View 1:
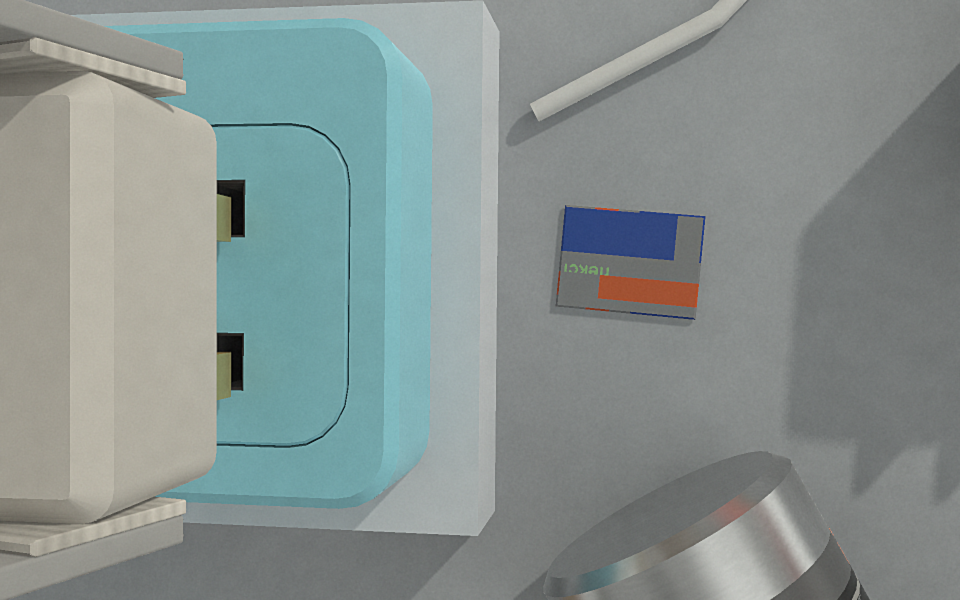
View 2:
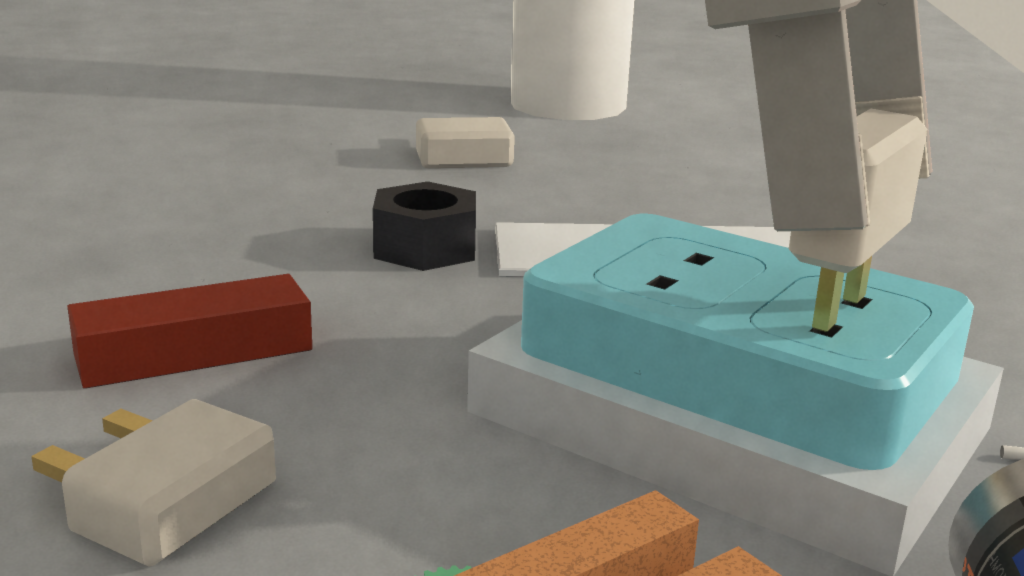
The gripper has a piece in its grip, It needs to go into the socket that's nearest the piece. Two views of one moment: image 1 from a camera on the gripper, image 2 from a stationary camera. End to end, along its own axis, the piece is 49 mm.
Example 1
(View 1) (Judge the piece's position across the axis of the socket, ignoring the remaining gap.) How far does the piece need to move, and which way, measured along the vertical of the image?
1.8 mm toward the top

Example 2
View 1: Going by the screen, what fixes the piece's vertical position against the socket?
Bring it higher

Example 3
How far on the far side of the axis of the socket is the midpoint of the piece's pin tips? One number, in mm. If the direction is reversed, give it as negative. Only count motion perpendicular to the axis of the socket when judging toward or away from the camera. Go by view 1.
0.3
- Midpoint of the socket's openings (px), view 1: x=224, y=285
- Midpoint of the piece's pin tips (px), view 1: x=219, y=297
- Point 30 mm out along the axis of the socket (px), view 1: x=119, y=281
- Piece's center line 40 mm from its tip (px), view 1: x=62, y=297
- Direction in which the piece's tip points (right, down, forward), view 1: [0.15, 0.00, 0.99]
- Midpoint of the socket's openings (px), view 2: x=842, y=314
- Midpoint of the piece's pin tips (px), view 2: x=839, y=312
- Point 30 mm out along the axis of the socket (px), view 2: x=859, y=204
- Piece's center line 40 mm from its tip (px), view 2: x=863, y=162
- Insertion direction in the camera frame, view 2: [-0.03, 0.92, 0.40]
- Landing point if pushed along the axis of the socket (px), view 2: x=838, y=316
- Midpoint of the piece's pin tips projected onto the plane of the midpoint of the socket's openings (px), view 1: x=222, y=297
